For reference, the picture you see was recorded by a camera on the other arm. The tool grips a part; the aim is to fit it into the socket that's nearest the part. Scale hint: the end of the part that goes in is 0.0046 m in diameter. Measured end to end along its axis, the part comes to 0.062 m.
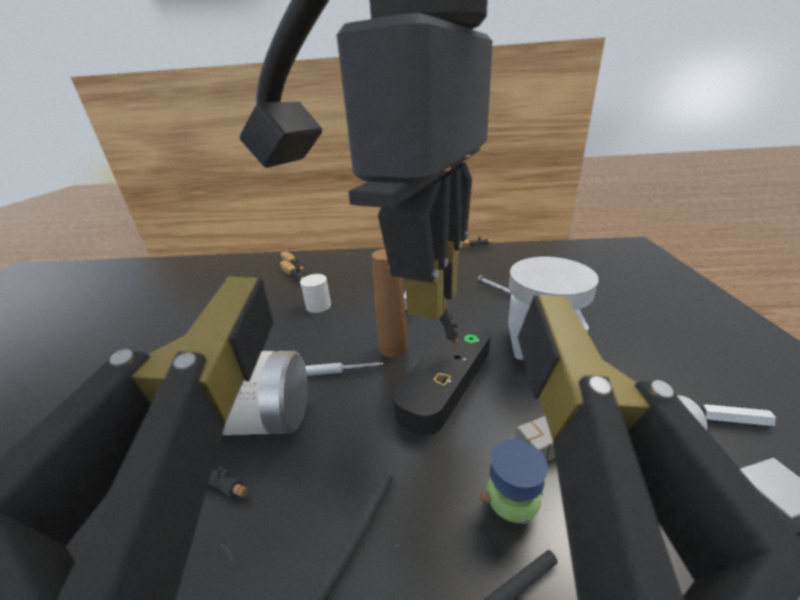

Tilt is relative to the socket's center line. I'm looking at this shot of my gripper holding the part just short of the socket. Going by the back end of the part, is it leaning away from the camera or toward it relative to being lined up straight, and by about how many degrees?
Toward the camera, 10.6°

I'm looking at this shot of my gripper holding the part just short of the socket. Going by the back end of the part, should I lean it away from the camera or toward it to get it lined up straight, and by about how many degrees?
Away from the camera, 10.6°

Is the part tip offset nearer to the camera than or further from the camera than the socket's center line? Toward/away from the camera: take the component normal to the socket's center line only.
Further

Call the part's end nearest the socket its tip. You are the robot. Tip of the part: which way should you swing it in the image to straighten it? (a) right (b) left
b

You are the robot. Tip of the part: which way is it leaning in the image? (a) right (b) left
a
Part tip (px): (454, 341)
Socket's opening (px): (457, 357)
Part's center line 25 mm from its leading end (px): (443, 316)
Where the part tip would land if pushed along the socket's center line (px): (454, 354)
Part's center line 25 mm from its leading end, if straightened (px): (455, 311)
